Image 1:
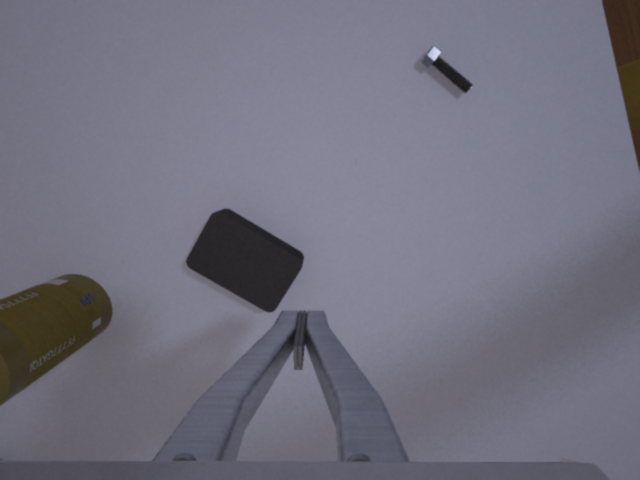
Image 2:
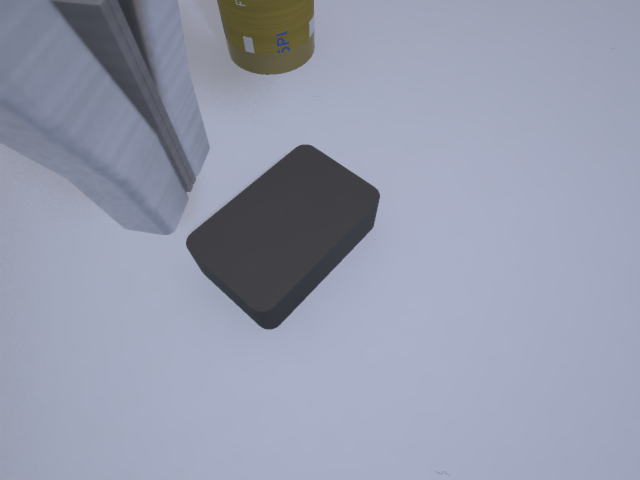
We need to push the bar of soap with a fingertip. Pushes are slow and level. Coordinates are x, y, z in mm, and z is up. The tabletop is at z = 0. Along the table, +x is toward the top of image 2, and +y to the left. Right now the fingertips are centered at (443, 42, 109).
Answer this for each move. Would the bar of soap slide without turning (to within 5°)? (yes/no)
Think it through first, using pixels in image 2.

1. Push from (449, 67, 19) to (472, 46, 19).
Center of mass: (288, 230)
Path: (187, 314) to (245, 261)
The line of the push goes through the center of mass.
That leaves almost no lever to turn it.
Answer: yes
